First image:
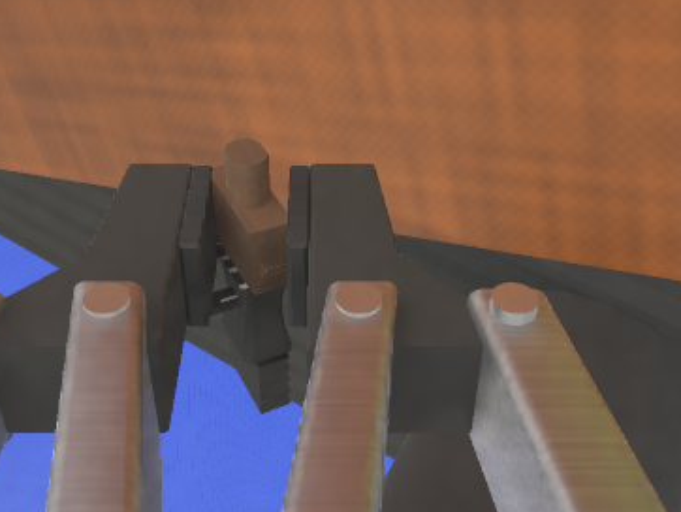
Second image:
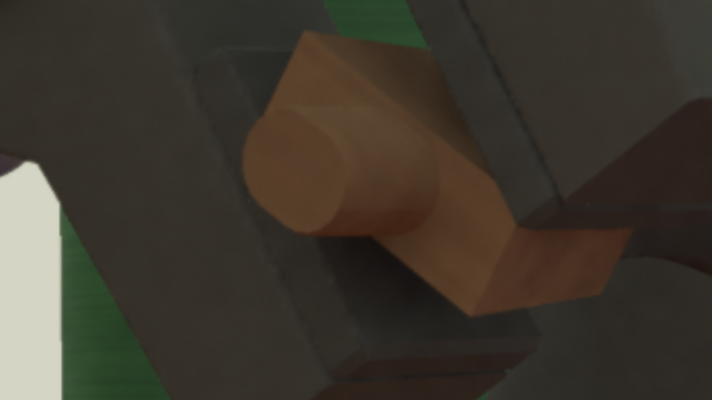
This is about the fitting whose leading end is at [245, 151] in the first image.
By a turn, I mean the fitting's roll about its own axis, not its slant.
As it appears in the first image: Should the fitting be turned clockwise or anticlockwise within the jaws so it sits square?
Clockwise

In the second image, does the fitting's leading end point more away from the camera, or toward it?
Toward

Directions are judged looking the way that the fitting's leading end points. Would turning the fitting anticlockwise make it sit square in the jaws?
Yes

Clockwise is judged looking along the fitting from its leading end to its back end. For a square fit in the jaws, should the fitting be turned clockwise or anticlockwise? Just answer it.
Clockwise
